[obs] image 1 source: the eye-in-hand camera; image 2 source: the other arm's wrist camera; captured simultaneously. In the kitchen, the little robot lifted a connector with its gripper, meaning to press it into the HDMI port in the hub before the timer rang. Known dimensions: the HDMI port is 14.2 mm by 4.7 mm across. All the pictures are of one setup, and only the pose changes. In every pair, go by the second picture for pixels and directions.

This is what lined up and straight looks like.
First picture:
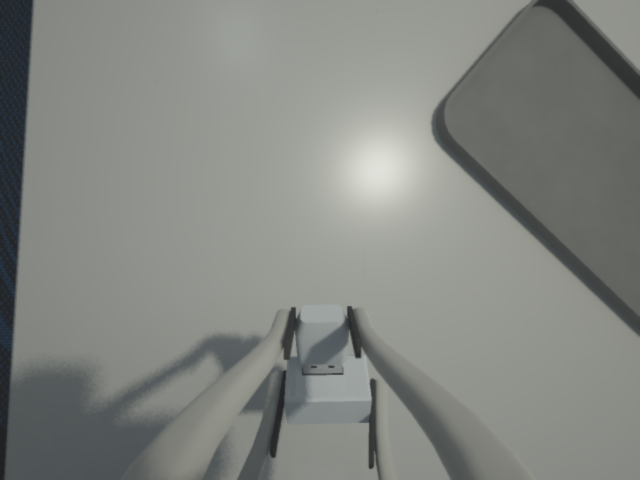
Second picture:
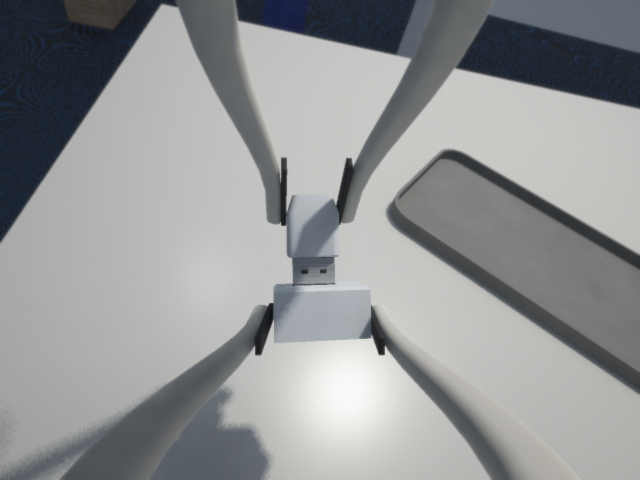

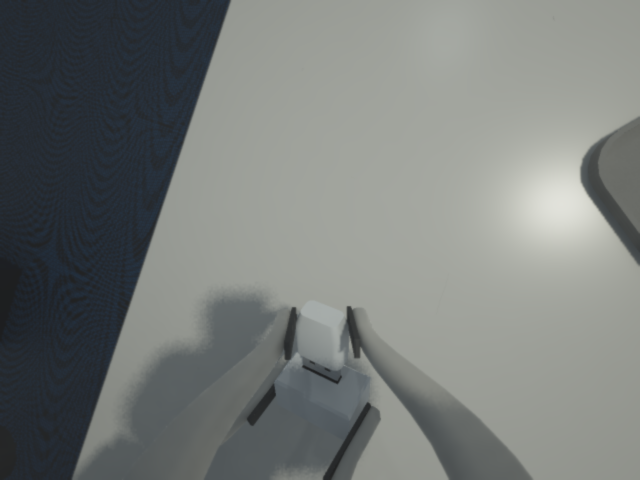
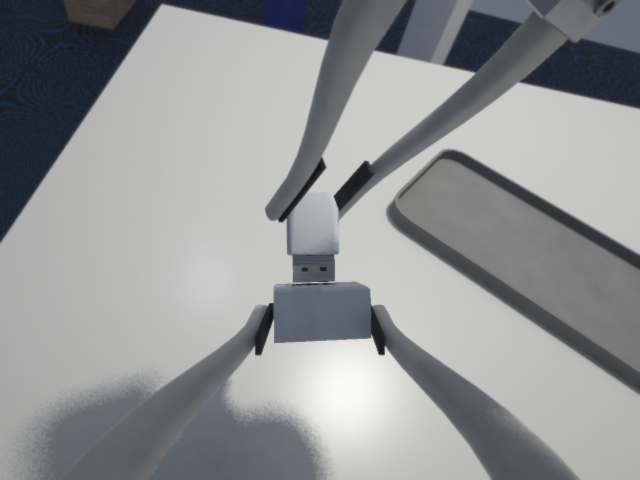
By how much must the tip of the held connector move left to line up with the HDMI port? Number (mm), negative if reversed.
0.0
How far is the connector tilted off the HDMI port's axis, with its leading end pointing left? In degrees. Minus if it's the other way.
+0.1
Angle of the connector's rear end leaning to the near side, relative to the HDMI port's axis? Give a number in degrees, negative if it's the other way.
0.0
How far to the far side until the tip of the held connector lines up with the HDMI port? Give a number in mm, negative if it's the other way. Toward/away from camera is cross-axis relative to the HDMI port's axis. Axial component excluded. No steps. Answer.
-0.1
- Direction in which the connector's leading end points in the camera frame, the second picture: [0.02, 1.00, -0.02]

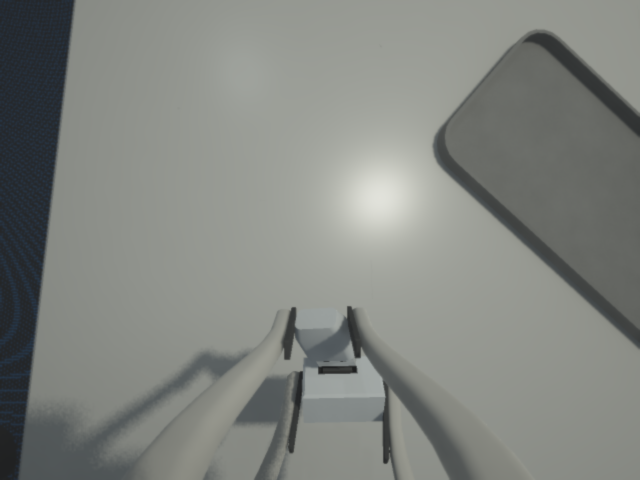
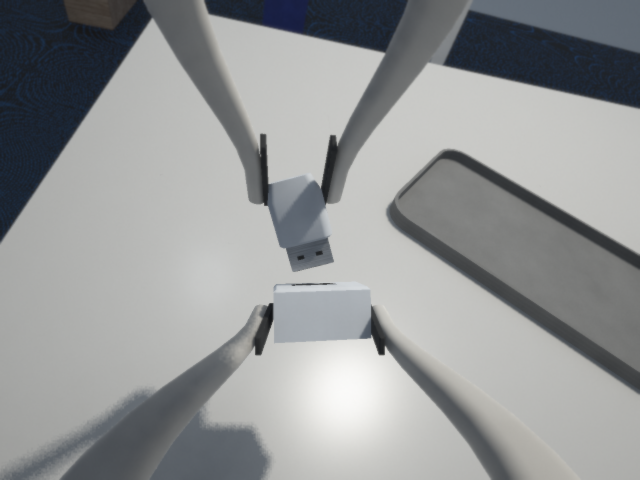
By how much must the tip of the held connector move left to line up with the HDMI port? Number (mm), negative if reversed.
+0.1
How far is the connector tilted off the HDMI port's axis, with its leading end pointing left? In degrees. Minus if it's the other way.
-13.5
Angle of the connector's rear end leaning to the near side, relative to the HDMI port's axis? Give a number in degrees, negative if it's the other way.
+14.3
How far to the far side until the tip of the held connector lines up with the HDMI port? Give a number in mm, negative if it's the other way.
+1.7
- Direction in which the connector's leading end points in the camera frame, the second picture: [0.25, 0.94, 0.22]
